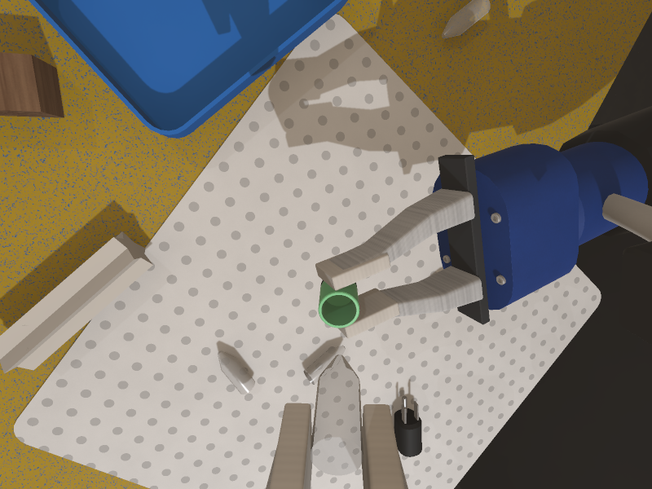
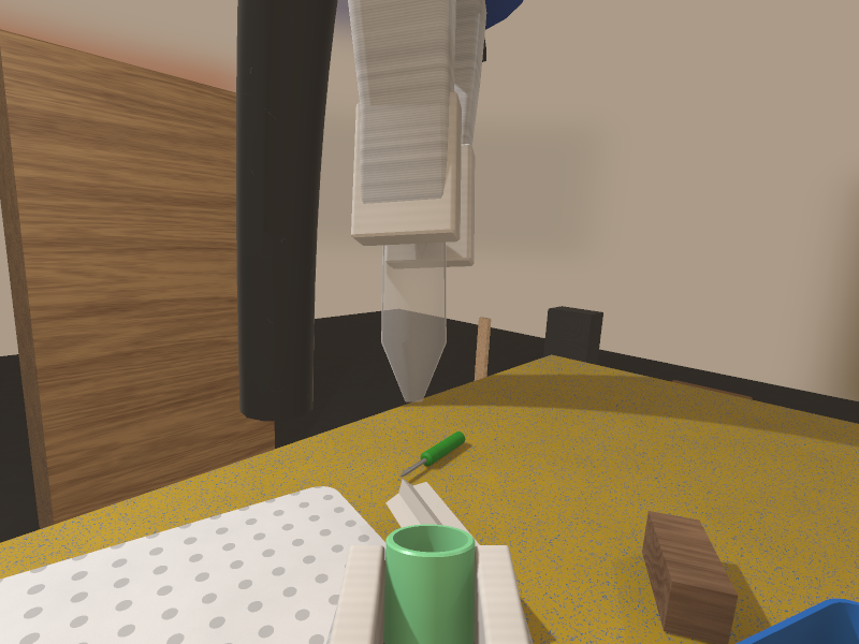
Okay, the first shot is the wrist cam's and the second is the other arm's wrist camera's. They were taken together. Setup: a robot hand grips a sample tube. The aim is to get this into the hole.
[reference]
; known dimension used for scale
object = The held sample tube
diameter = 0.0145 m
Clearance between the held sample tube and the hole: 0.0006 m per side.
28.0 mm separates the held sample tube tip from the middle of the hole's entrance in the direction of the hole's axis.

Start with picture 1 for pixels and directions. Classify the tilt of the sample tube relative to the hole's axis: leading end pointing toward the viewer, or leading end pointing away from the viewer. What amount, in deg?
1.5° toward
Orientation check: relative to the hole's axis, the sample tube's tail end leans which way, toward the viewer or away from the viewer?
away
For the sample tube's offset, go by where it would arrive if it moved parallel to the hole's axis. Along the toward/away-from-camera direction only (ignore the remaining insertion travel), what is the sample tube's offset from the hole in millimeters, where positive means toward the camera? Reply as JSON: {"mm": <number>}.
{"mm": -4}
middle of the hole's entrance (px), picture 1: [338, 310]
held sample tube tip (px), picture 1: [339, 358]
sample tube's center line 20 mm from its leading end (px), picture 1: [338, 399]
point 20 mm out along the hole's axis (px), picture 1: [339, 336]
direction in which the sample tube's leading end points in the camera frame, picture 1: [0.06, -0.36, 0.93]
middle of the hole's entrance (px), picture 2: [430, 537]
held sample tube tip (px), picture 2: [413, 401]
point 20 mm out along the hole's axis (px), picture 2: [432, 440]
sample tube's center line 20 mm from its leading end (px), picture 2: [414, 311]
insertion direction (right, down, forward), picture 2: [-0.02, 0.99, -0.12]
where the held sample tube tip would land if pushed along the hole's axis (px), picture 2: [410, 536]
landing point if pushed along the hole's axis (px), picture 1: [339, 318]
